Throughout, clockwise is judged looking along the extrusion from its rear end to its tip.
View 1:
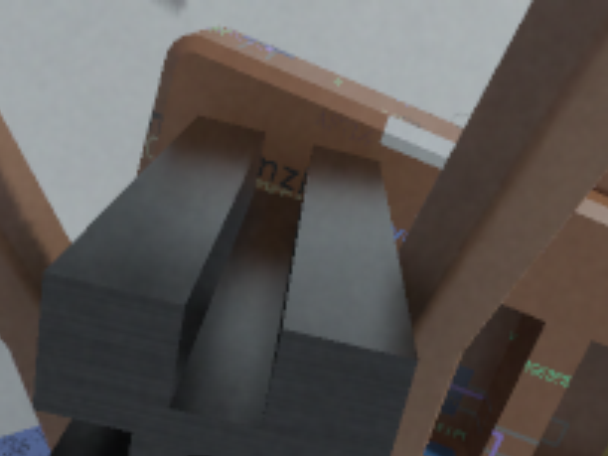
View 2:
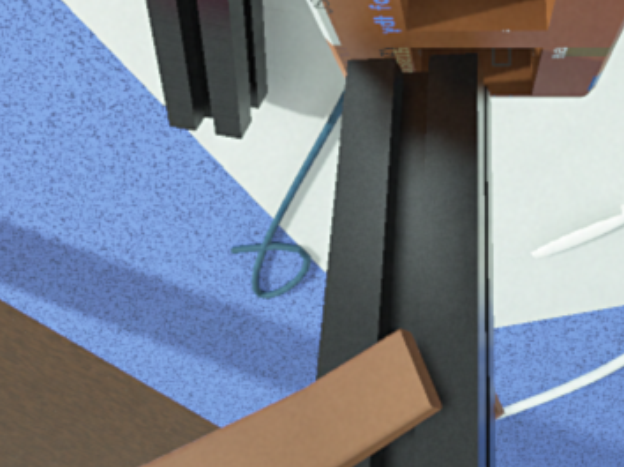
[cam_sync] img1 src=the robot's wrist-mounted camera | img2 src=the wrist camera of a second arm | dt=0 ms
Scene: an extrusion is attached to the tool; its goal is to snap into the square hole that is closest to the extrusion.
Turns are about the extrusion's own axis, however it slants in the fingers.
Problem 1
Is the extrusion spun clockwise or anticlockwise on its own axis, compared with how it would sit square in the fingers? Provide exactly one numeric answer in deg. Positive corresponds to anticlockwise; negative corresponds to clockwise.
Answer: -11
